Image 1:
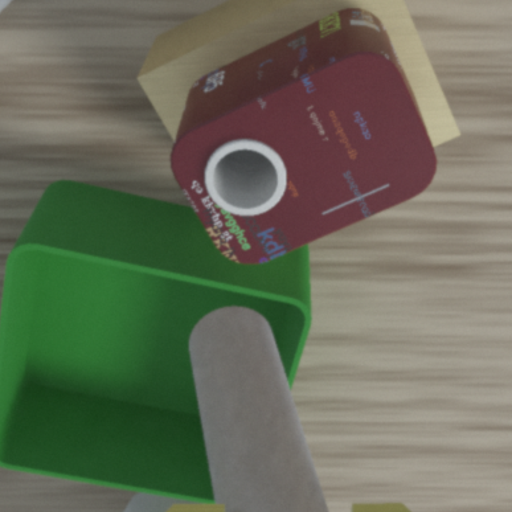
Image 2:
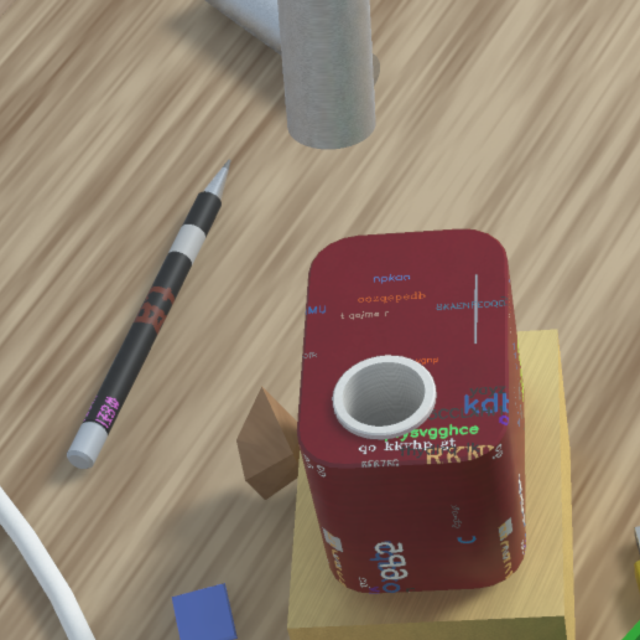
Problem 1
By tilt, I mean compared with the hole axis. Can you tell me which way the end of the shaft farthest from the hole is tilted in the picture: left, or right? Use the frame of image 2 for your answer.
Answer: Right
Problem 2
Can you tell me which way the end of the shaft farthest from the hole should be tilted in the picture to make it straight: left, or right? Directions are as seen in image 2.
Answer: Left
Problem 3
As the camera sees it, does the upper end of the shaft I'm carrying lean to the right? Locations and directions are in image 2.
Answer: Yes
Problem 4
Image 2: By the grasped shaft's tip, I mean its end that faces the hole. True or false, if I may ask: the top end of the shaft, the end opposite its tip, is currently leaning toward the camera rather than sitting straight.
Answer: False
